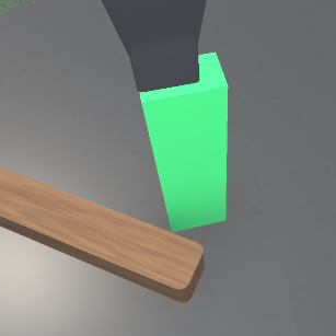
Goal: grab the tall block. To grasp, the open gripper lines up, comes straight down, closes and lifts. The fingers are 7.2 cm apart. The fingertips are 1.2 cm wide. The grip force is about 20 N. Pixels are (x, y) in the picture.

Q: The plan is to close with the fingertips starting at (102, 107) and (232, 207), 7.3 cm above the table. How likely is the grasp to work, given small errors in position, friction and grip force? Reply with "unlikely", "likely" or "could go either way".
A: could go either way
